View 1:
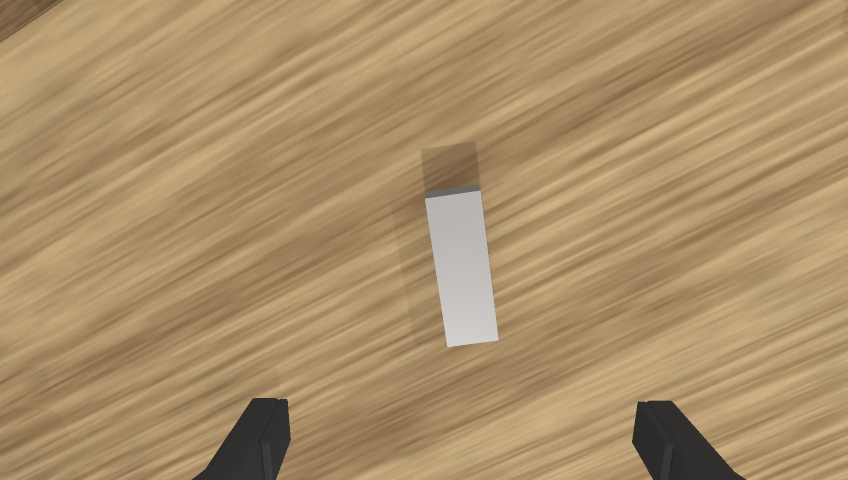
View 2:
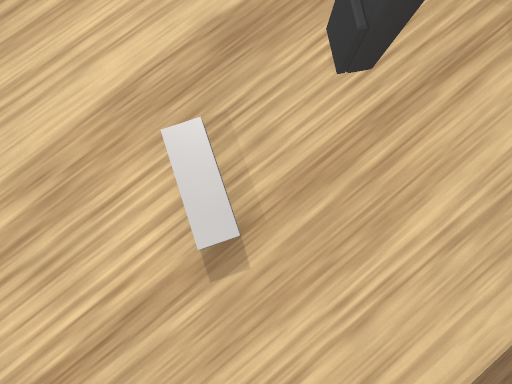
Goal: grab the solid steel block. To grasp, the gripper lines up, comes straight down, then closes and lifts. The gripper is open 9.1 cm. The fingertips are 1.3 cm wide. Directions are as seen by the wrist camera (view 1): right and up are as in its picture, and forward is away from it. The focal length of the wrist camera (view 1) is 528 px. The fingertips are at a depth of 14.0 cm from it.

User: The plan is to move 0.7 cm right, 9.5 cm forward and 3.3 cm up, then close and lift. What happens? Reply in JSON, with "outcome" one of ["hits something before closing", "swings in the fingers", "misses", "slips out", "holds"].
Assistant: {"outcome": "holds"}

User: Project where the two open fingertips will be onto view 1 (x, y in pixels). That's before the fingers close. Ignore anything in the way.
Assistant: (358, 271) and (564, 273)

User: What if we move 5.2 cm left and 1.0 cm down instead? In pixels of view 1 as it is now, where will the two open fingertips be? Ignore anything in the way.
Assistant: (92, 455) and (436, 457)

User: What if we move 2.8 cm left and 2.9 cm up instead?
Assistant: (183, 308) and (527, 310)

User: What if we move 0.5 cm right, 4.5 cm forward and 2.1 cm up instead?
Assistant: (337, 315) and (597, 317)
